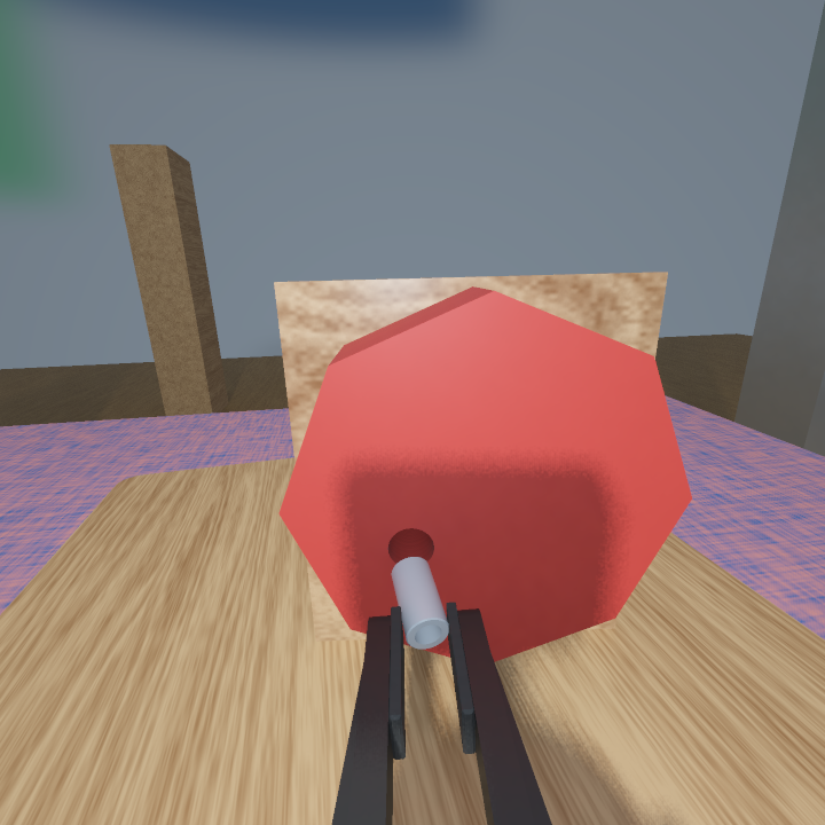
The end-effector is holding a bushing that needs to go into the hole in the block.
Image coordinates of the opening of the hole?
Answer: (411, 548)
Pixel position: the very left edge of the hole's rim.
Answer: (388, 549)
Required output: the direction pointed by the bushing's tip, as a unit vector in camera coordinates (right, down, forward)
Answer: [-0.22, -0.44, 0.87]
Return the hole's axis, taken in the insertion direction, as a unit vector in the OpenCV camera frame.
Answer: [-0.03, -0.31, 0.95]
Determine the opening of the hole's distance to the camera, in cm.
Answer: 11.6 cm
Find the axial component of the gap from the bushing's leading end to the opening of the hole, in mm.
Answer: 2.9 mm
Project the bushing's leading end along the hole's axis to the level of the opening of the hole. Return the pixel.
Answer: (410, 564)
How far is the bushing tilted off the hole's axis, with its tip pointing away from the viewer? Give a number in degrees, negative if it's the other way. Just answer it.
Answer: -9
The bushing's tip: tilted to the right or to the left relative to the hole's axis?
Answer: Left
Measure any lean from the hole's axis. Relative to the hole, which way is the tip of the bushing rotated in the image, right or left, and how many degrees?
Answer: Left, 11 degrees
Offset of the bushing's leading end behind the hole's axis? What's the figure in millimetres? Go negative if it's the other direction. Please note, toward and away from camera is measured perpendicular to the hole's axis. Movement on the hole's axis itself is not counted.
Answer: 4.7
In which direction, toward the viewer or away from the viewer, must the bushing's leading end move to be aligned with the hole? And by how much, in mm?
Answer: Toward, 4.7 mm
